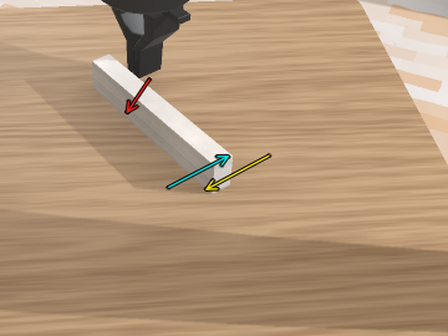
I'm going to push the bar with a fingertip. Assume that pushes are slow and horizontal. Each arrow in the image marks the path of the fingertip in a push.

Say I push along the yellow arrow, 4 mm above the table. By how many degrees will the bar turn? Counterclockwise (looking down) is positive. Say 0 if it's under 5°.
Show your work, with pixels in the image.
The push goes from (269, 155) to (206, 189).
In the image, it goes mostly left.
The center of mass is at (157, 119). Projected to the push's height, it's at (156, 129).
The push's line passes below the center of mass.
Pushing left, below the center of mass, turns it clockwise.
Answer: -18
